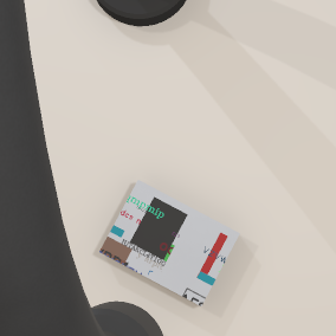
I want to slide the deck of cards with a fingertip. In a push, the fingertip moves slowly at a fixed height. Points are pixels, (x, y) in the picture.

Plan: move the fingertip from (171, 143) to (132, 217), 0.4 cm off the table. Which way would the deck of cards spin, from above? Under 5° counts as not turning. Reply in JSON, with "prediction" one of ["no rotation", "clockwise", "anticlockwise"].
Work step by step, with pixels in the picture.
In the picture, it goes mostly down.
The center of mass is at (170, 243).
The push's line passes left of the center of mass.
Pushing down, left of the center of mass, turns it counterclockwise.
Answer: {"prediction": "anticlockwise"}
